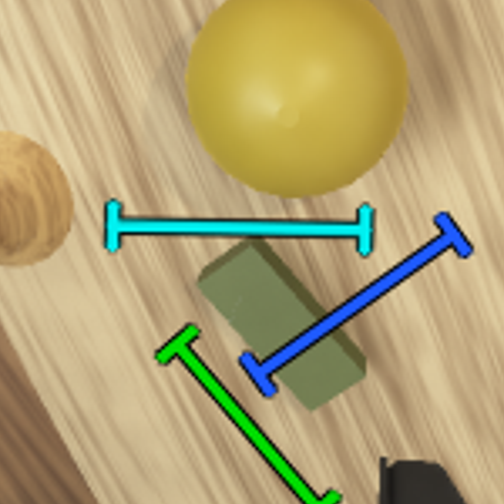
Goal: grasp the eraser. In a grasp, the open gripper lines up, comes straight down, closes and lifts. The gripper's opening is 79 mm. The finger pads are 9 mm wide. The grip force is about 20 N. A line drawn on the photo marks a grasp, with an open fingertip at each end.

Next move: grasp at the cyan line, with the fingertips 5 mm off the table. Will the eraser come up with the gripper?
No.
